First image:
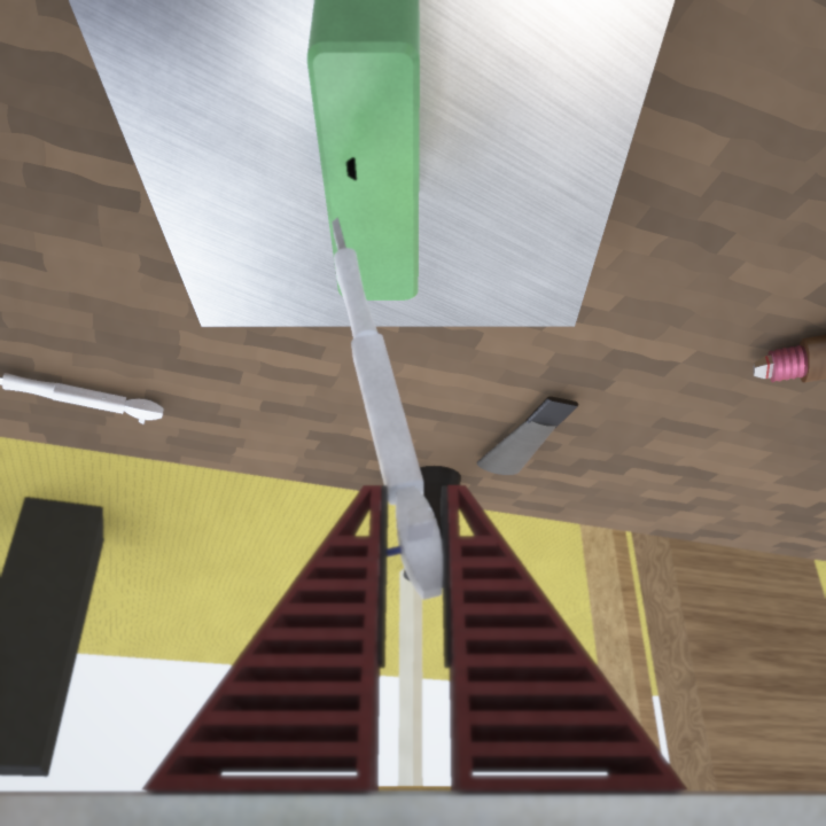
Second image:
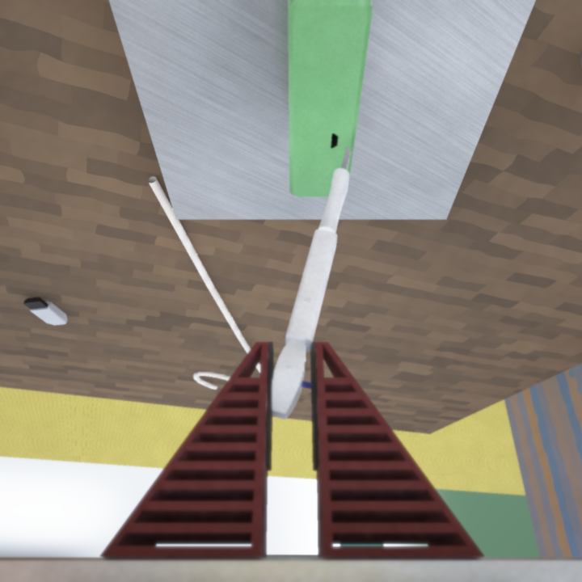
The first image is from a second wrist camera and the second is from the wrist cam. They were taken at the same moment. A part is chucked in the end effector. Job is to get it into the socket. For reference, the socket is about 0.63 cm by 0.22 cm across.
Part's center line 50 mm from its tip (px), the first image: (387, 421)
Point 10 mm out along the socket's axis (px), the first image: (349, 201)
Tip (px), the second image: (348, 153)
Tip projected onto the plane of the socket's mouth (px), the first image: (339, 189)
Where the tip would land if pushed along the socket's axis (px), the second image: (346, 127)
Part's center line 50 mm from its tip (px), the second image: (311, 291)
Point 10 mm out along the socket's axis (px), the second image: (335, 163)
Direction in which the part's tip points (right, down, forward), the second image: [0.24, -0.83, 0.50]
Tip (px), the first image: (336, 227)
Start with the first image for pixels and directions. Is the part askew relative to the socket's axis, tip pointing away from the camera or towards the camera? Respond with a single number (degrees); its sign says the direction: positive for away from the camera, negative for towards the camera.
2.1
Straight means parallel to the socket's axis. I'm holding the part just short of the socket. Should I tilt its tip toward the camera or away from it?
Toward the camera.
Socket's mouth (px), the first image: (351, 169)
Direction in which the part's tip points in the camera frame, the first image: [-0.24, -0.83, 0.50]
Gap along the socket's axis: 12 mm
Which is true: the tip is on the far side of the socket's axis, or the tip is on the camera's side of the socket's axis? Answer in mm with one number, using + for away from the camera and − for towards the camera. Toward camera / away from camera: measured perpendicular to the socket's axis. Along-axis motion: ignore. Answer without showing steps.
6
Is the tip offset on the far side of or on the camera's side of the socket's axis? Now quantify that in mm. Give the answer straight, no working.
Far side, 6 mm
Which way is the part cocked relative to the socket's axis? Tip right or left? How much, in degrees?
Left, 13.6°
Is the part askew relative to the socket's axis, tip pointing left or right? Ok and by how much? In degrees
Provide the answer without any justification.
Left, 13.6°
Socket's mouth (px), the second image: (334, 140)
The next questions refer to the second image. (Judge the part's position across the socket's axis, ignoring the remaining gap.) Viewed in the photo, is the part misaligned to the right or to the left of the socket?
Right
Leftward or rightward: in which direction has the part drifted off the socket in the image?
Rightward
